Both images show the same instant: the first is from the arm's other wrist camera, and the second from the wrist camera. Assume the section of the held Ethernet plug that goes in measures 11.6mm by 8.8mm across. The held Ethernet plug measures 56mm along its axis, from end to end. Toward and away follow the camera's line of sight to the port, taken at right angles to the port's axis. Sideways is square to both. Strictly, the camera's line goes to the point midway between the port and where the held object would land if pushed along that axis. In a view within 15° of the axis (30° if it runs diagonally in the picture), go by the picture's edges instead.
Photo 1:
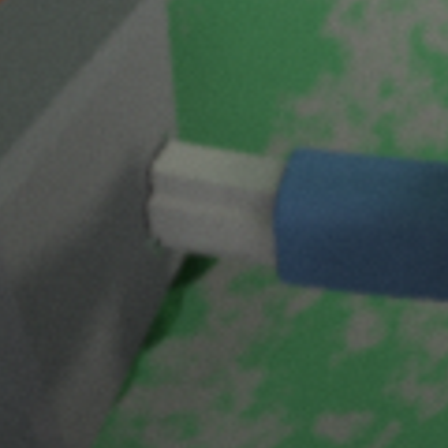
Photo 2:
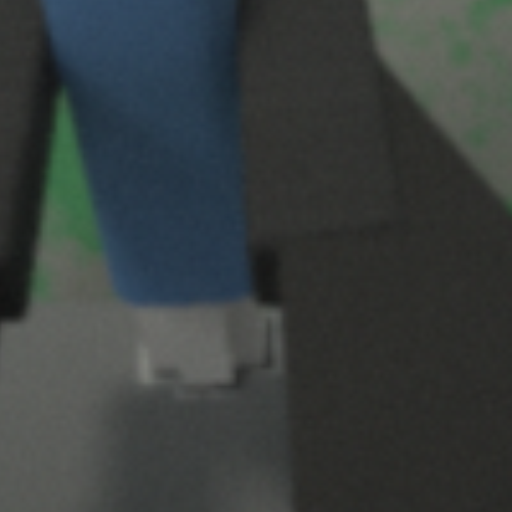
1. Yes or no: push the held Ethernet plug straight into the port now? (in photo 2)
Yes. It's lined up and straight, so push it straight in.
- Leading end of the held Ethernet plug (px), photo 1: x=162, y=193
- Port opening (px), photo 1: x=161, y=194
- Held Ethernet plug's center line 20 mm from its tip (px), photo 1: x=329, y=220
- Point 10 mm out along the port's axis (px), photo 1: x=243, y=209
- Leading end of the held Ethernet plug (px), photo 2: x=209, y=346
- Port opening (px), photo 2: x=211, y=346
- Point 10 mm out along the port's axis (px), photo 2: x=199, y=288
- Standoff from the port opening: 0.1 mm
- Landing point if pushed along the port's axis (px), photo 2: x=209, y=346
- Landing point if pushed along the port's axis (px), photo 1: x=161, y=192

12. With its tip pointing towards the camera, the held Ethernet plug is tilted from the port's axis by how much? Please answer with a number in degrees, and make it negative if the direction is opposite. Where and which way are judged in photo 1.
0
